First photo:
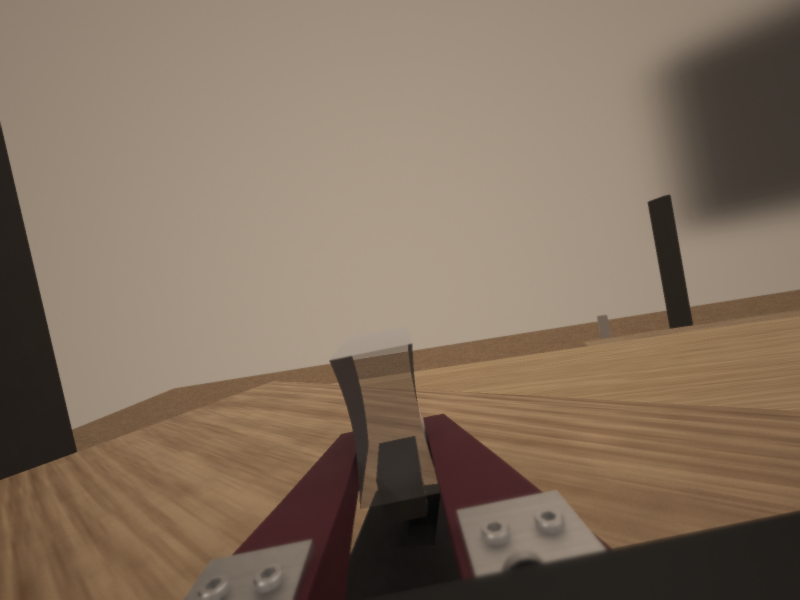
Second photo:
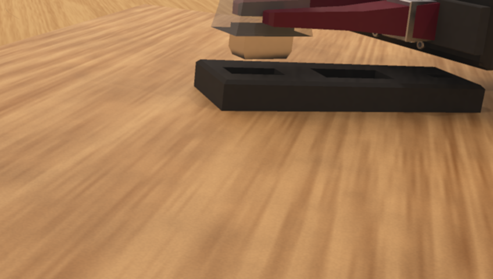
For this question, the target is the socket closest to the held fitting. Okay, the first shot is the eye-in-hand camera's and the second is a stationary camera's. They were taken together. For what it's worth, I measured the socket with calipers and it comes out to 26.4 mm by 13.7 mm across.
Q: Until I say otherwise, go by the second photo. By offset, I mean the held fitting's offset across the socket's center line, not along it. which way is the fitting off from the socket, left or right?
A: right
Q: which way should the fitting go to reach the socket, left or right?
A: left
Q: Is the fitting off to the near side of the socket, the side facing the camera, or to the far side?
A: near
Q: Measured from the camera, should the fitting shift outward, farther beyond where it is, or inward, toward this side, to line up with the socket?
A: Outward
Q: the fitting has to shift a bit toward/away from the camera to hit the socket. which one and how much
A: away, 1.6 mm
